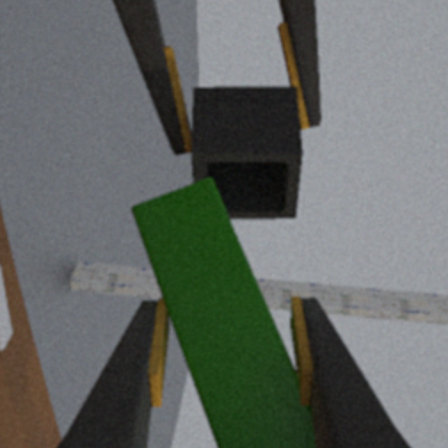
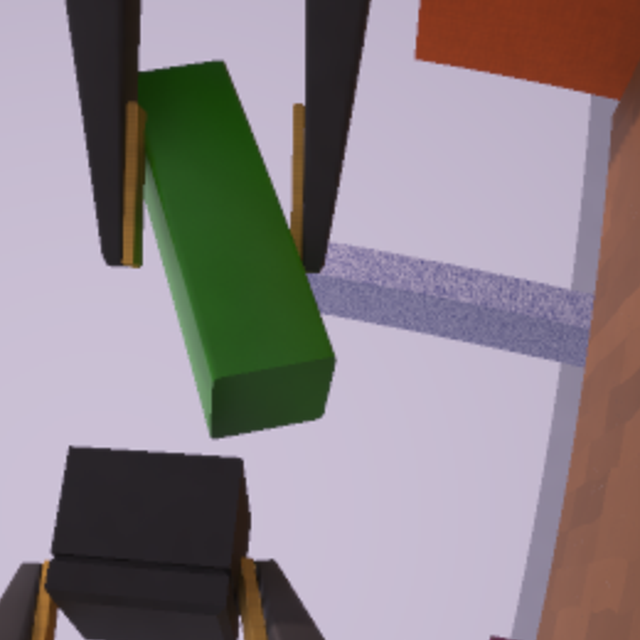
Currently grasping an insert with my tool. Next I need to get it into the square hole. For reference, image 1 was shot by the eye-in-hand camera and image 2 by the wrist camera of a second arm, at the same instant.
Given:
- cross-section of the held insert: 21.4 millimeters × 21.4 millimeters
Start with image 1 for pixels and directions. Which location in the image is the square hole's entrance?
[246, 188]
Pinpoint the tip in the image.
[178, 214]
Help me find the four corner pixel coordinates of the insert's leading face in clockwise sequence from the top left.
[129, 206], [211, 176], [222, 221], [147, 249]
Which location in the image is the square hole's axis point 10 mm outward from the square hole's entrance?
[247, 217]
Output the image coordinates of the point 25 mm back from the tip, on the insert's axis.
[210, 295]
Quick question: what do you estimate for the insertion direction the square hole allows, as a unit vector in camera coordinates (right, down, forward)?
[0.01, -0.84, 0.54]
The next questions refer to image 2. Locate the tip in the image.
[271, 399]
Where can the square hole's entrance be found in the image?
[165, 484]
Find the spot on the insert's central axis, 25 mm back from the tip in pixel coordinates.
[235, 286]
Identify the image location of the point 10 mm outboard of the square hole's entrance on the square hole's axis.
[172, 433]
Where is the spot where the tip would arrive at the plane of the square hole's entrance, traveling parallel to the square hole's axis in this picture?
[263, 475]
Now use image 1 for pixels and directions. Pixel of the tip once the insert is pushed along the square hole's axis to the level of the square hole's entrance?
[180, 171]
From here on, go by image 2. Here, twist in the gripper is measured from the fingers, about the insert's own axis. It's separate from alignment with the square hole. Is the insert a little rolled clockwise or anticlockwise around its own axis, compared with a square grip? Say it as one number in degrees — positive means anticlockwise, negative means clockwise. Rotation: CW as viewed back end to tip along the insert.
+6
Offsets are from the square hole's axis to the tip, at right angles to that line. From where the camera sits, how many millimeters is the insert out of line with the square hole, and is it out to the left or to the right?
16.6 mm, to the right
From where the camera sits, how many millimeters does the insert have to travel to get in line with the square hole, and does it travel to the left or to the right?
16.6 mm, to the left
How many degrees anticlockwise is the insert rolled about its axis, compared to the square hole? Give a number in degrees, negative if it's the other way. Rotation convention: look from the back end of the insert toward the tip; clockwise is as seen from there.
+7
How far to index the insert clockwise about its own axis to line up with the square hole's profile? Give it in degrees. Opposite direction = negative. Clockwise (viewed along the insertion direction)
+7
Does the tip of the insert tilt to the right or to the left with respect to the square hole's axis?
Right
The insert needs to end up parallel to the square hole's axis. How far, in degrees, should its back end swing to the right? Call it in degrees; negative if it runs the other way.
+19
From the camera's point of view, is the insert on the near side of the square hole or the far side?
The near side.
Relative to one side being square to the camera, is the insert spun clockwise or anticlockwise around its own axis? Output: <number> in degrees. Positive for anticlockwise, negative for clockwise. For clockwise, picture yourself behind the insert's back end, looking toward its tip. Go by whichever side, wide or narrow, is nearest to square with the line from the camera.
+13
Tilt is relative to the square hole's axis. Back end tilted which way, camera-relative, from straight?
Away from the camera.
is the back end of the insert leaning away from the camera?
yes
